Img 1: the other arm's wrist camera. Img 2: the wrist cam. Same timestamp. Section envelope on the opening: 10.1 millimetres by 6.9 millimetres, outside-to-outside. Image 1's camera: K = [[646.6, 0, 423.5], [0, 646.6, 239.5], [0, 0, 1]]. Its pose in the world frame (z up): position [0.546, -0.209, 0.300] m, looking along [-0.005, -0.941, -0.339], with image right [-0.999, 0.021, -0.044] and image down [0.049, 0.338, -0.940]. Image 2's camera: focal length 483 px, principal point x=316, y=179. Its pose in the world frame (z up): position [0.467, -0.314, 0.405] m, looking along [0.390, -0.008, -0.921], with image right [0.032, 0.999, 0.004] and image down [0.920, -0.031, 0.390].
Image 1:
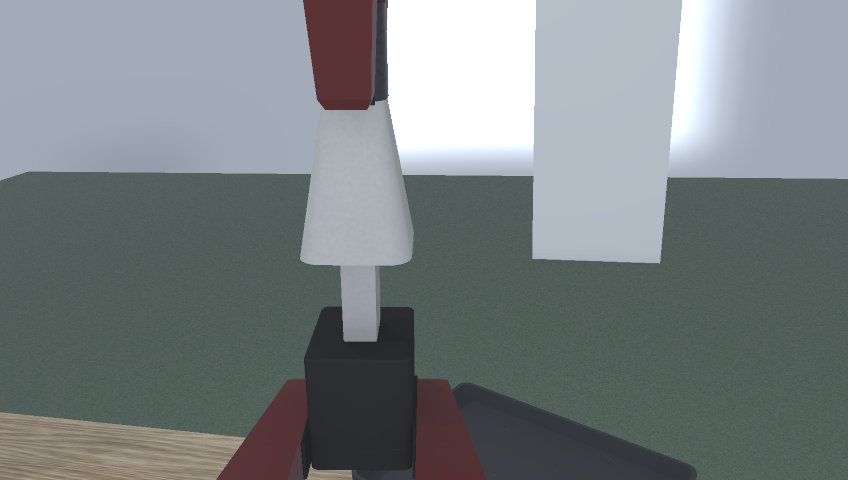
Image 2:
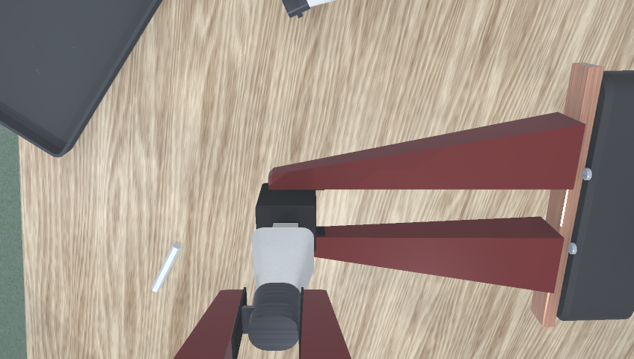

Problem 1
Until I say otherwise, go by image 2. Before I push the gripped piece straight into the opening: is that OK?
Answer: Yes. It's lined up and straight, so slide it straight in.
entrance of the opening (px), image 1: x=362, y=331
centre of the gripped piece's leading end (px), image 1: x=362, y=330
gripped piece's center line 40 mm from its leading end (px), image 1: x=356, y=135
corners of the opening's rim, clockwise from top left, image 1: x=349, y=319, x=381, y=319, x=377, y=343, x=343, y=343
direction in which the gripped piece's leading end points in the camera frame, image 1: [0.00, 0.94, 0.34]
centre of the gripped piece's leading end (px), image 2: x=286, y=230
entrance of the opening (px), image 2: x=286, y=229
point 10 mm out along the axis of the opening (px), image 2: x=284, y=241
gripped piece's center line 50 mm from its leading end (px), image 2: x=277, y=305
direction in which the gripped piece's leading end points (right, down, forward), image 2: [-0.01, -0.35, 0.94]
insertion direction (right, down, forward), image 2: [0.00, -0.35, 0.94]
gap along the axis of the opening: 0.2 mm
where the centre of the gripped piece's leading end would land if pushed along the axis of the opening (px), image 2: x=286, y=230
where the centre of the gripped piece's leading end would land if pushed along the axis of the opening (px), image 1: x=362, y=331
